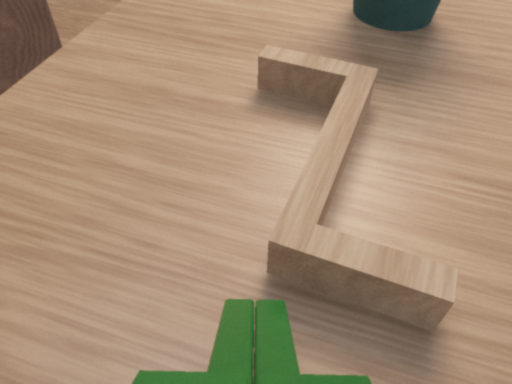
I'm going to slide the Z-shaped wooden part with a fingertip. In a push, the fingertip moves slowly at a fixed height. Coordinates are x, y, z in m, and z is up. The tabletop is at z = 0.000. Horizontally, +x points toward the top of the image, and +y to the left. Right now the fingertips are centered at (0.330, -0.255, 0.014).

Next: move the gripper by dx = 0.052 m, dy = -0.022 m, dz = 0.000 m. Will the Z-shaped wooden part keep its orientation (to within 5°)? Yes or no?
Yes

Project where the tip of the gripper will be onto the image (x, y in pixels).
(307, 210)
